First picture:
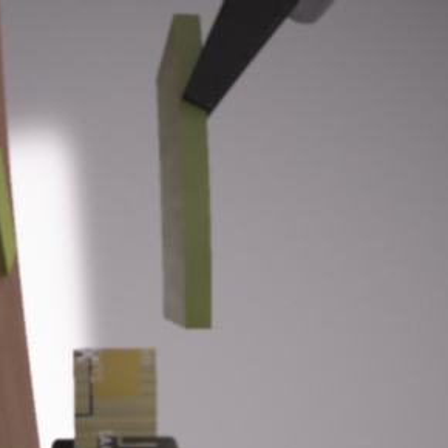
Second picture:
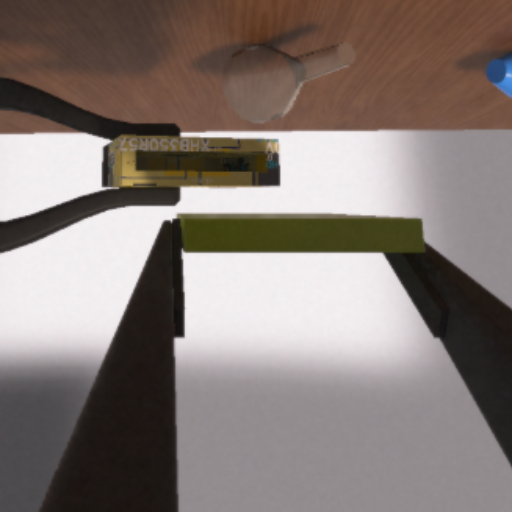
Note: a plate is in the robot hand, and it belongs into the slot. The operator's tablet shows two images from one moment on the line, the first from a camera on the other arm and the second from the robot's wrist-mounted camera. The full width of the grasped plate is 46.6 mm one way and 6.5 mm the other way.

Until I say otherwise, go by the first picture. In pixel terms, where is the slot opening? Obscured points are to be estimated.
(112, 359)

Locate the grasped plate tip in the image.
(184, 323)

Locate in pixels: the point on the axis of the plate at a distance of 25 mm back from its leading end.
(182, 234)

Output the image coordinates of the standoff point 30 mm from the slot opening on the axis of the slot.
(111, 246)

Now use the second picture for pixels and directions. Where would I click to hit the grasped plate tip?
(248, 222)

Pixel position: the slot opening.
(202, 161)

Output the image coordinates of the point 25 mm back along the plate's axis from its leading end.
(259, 225)

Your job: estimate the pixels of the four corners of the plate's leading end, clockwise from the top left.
(176, 212), (319, 212), (320, 233), (176, 233)

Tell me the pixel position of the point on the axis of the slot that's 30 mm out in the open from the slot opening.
(229, 156)

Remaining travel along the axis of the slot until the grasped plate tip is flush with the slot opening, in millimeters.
11.2 mm

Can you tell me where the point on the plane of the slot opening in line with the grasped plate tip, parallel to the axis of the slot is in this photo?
(237, 221)

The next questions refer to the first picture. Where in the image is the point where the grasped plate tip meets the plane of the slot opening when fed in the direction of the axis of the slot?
(184, 362)

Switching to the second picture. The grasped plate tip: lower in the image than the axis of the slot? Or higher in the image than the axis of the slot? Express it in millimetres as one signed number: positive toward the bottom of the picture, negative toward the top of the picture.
20.3

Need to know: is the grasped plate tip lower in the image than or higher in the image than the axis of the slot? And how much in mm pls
20.3 mm lower

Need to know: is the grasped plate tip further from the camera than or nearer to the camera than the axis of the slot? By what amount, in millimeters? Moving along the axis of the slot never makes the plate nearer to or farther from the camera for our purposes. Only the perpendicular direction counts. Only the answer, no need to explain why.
11.9 mm further

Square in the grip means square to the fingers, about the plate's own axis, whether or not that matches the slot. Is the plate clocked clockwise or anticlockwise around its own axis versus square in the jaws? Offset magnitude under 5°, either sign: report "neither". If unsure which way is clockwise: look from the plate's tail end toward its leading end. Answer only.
neither

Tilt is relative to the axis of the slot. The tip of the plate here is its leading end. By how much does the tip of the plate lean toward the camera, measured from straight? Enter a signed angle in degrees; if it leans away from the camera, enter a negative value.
-12°

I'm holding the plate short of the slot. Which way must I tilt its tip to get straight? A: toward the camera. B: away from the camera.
A

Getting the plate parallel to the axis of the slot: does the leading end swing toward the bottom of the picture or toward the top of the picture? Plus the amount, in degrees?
1° up
